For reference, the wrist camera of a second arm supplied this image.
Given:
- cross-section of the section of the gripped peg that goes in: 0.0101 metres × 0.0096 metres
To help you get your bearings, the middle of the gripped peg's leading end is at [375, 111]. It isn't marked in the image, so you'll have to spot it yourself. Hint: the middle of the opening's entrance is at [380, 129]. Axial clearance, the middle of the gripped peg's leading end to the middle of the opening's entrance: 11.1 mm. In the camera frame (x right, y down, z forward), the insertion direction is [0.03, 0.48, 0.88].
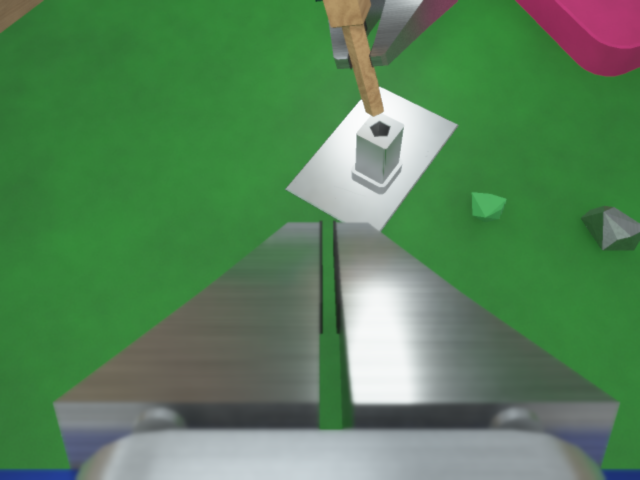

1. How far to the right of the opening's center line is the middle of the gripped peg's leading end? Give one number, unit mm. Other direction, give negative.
-3.1

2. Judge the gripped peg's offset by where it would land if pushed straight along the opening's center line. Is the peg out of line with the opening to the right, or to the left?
left

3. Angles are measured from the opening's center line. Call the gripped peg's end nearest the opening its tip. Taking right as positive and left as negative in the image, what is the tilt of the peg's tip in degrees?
15°

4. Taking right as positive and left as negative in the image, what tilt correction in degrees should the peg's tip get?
-15°

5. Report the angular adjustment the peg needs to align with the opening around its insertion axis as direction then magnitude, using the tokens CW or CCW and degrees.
CW 20

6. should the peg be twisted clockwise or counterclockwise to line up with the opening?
clockwise

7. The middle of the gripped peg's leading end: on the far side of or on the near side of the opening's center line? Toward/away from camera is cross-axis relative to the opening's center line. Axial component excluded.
far side

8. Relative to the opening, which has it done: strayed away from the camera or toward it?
away

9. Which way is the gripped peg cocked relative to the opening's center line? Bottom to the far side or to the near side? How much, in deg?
11° to the near side

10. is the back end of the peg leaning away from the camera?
yes
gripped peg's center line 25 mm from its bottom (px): [364, 69]
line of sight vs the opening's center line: 39°
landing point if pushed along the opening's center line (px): [374, 125]
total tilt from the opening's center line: 19°
